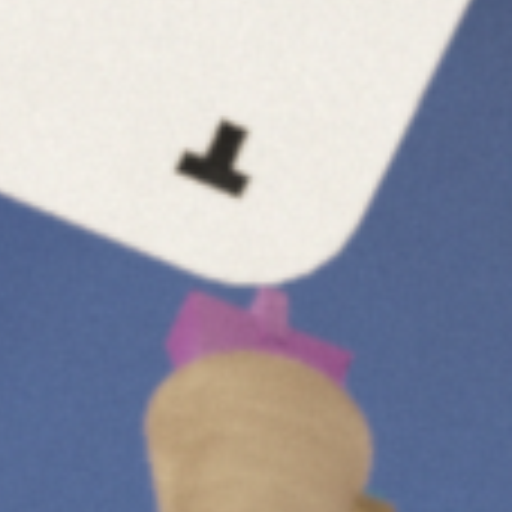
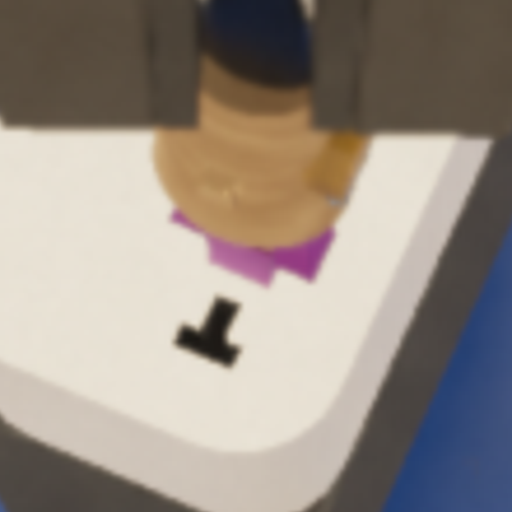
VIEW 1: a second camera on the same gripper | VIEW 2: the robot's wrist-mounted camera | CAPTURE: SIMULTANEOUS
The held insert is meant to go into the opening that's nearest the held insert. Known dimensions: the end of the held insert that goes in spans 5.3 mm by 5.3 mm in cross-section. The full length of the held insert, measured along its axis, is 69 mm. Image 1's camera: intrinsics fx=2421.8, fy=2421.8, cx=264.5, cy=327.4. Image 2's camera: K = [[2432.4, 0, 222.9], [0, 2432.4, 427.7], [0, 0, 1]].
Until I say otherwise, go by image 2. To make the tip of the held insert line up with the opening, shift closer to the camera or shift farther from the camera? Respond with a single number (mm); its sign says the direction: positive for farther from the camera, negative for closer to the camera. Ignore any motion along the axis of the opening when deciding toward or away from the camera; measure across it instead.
2.7
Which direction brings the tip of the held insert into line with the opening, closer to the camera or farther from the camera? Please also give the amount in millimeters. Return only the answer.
2.7 mm farther
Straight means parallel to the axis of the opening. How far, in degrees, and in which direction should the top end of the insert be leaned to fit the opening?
3° to the left
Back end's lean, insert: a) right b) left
a
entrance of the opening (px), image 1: (221, 155)
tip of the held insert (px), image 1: (259, 319)
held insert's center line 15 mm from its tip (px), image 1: (259, 418)
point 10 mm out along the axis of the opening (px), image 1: (212, 202)
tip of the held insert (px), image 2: (252, 247)
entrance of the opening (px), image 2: (215, 328)
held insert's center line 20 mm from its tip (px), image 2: (254, 151)
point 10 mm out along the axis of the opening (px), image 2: (208, 292)
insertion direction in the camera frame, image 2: [0.06, 0.26, 0.96]
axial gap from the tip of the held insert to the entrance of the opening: 26.6 mm
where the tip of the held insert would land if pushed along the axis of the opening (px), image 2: (265, 349)
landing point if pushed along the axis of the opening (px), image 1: (277, 178)
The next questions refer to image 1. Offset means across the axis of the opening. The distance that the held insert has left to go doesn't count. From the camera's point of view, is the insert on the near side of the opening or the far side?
The far side.
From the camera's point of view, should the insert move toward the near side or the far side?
Toward the near side.
